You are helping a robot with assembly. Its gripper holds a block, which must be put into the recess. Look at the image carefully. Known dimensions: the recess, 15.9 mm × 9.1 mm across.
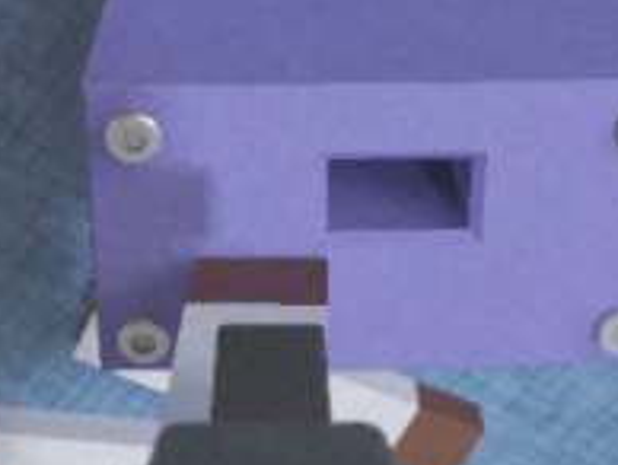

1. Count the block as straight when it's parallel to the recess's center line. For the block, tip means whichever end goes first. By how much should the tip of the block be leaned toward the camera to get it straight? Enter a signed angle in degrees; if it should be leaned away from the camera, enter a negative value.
8.0°

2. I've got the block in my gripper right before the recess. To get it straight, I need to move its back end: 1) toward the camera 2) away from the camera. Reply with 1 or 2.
2

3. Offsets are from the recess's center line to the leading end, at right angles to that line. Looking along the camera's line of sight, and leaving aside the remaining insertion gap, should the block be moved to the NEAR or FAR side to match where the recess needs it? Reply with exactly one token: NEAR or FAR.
NEAR

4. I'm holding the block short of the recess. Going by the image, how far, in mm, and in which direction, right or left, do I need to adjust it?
16.0 mm, right

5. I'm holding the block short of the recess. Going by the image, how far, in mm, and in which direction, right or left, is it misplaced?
16.0 mm, left
